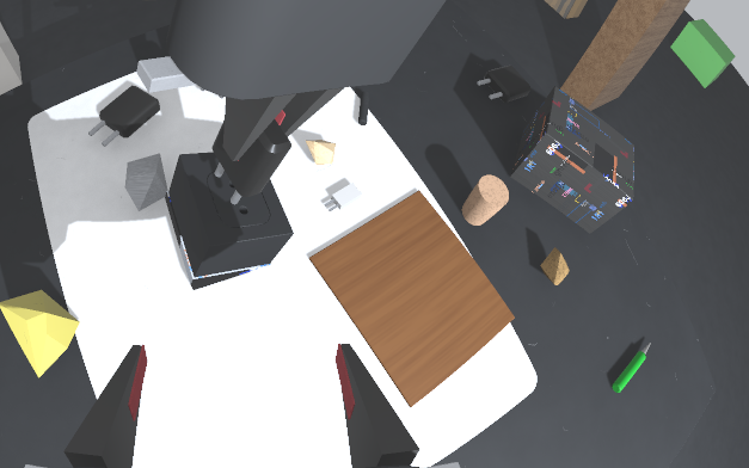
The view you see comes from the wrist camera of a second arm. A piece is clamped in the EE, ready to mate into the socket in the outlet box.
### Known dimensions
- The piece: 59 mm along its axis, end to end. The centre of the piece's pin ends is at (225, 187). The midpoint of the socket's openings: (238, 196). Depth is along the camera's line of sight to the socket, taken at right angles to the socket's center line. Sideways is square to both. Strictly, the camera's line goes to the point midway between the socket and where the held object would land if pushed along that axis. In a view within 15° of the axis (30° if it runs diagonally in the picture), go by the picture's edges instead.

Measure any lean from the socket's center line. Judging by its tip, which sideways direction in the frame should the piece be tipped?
Right
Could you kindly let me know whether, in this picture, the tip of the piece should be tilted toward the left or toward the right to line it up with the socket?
The tip should be tilted toward the right.
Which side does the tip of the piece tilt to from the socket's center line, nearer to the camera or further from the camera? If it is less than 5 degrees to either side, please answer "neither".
neither
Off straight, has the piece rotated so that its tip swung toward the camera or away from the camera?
Away from the camera
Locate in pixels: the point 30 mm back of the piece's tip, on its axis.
(243, 155)
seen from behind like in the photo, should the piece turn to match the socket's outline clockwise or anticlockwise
clockwise
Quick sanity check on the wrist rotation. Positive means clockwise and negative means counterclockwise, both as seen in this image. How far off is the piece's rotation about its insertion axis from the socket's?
-11.9°
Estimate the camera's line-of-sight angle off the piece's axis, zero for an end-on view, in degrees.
37.9 degrees
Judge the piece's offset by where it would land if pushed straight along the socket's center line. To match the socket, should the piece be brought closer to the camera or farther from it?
Farther
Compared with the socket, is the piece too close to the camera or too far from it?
Too close
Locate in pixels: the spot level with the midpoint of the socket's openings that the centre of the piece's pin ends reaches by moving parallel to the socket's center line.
(219, 200)
